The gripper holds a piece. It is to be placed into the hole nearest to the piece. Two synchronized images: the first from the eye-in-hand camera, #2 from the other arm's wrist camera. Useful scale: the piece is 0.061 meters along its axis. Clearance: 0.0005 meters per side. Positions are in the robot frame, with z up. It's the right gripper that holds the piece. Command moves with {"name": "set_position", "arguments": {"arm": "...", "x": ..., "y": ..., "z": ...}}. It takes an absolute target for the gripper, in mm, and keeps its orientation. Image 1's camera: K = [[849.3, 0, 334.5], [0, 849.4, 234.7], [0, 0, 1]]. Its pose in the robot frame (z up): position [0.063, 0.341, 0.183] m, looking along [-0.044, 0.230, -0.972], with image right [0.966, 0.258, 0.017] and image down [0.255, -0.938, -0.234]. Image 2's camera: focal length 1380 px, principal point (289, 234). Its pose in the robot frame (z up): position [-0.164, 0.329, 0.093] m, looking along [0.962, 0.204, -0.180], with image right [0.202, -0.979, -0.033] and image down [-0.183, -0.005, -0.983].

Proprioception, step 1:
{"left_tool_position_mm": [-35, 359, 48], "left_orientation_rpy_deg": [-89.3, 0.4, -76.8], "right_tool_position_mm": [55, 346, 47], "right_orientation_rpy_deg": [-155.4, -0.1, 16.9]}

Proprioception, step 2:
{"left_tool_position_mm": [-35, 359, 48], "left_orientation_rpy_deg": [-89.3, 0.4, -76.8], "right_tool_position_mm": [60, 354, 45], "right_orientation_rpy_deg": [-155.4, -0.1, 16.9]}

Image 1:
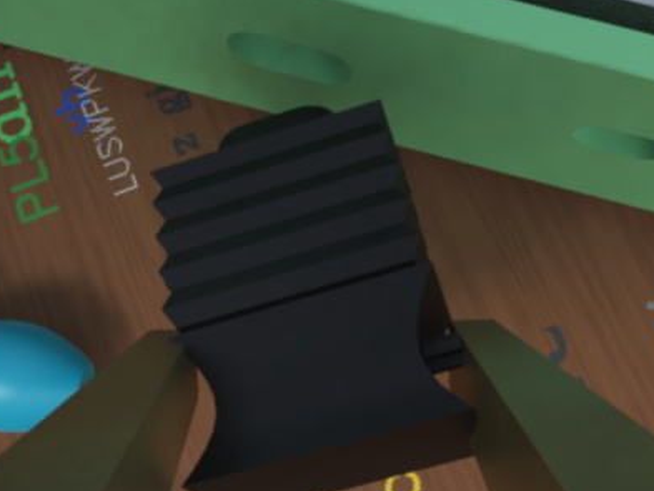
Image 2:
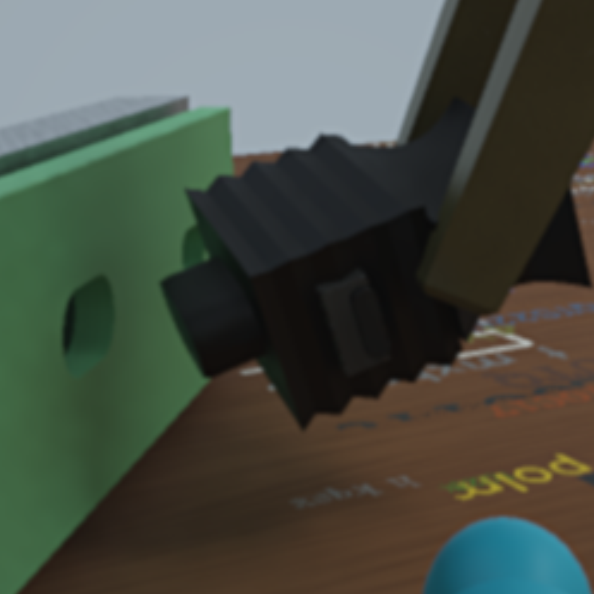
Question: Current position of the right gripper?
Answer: [60, 354, 45]

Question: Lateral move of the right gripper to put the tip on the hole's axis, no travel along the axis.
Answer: {"name": "set_position", "arguments": {"arm": "right", "x": 58, "y": 354, "z": 46}}

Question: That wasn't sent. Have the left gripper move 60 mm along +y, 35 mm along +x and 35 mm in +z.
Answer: {"name": "set_position", "arguments": {"arm": "left", "x": 0, "y": 419, "z": 83}}
